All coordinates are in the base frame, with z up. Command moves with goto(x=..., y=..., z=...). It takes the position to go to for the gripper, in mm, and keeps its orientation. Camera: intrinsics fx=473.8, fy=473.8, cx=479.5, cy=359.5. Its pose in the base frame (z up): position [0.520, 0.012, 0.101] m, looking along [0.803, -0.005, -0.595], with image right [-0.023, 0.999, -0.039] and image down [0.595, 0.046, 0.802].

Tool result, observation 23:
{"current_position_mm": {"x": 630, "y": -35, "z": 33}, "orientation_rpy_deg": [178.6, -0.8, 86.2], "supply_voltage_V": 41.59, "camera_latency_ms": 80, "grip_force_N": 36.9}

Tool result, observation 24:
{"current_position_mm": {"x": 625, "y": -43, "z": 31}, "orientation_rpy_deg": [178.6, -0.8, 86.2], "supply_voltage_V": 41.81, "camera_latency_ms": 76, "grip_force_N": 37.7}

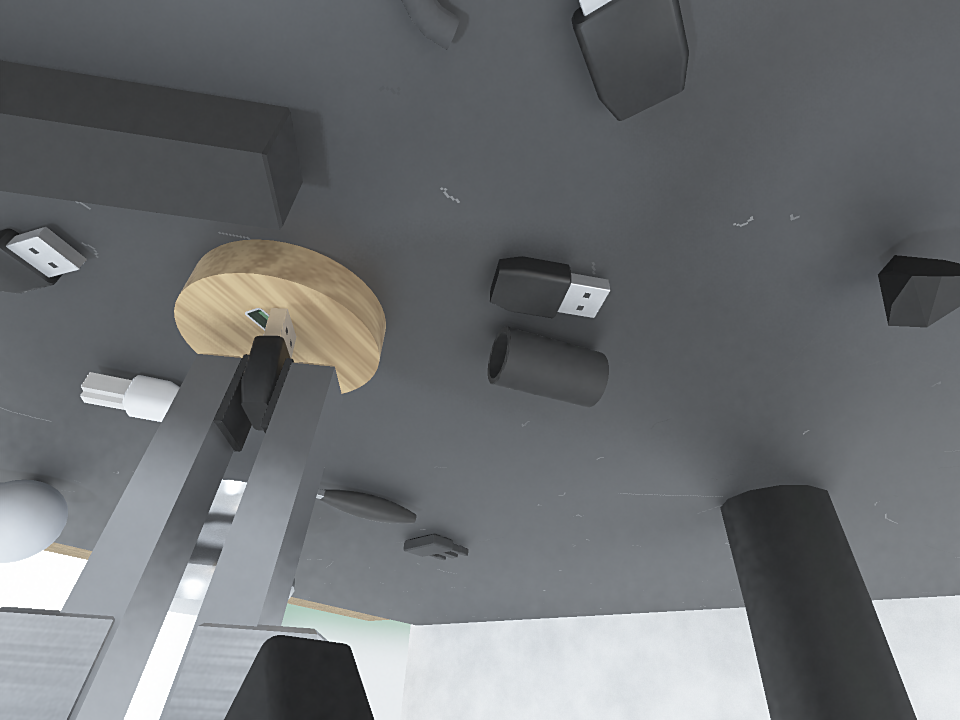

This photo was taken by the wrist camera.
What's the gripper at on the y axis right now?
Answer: -43

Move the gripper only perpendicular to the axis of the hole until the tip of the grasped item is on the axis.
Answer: goto(x=627, y=-48, z=31)
